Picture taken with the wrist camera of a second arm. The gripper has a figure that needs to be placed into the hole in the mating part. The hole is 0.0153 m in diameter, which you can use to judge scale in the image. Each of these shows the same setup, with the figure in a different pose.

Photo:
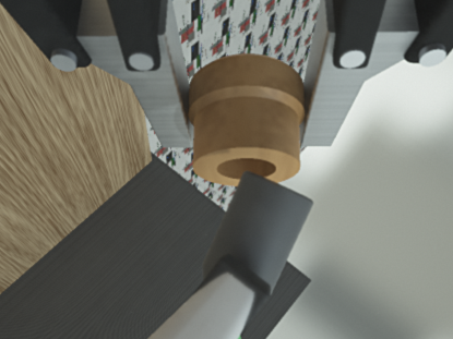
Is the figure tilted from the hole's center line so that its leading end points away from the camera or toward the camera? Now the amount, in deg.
Toward, 18°
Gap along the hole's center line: 12 mm

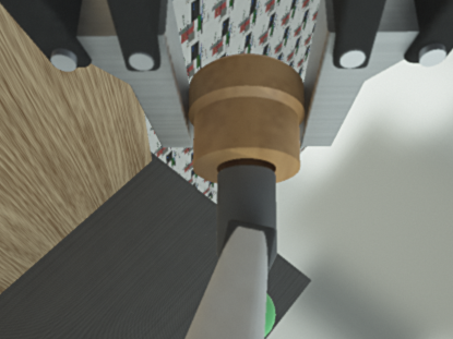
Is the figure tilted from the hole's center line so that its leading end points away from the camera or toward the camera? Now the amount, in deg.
0°
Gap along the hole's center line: 1 mm

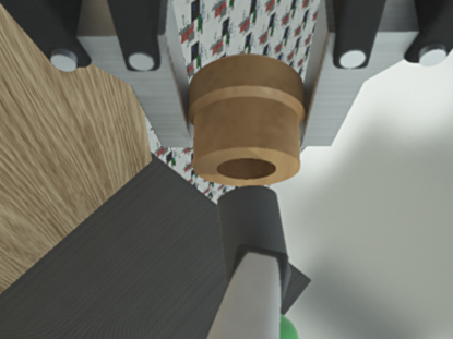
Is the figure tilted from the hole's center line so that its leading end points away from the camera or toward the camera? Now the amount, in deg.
Away, 9°
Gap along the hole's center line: 8 mm

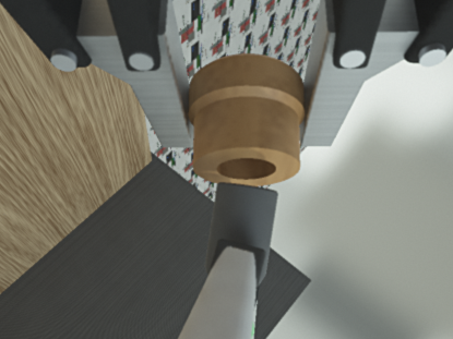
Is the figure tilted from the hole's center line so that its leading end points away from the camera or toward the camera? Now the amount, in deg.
Toward, 15°
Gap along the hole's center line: 6 mm

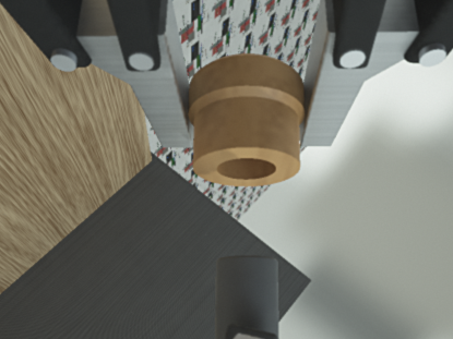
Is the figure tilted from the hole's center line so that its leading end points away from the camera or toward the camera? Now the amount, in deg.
0°
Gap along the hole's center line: 23 mm

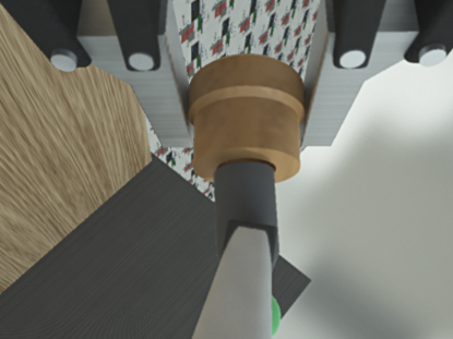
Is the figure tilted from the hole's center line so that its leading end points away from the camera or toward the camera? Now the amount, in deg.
Toward, 1°
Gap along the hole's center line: 2 mm

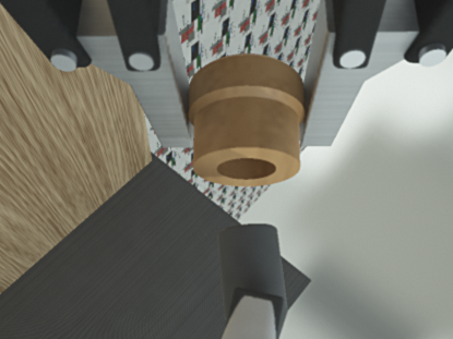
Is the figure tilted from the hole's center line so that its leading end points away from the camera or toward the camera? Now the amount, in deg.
Away, 2°
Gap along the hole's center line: 16 mm

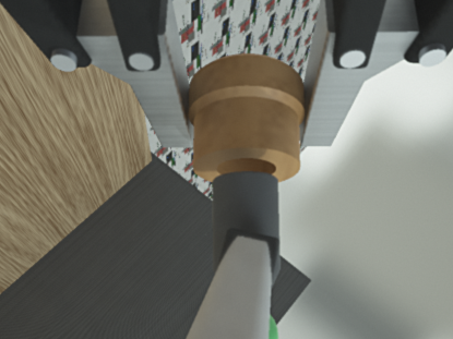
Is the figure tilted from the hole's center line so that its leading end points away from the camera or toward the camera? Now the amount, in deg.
Toward, 5°
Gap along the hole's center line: 6 mm
